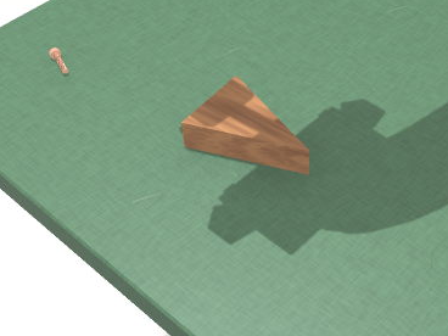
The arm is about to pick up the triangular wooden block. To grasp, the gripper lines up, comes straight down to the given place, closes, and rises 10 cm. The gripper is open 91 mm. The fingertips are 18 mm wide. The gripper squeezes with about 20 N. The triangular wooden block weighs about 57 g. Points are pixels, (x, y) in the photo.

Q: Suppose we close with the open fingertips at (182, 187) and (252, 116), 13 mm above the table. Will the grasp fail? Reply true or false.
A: true
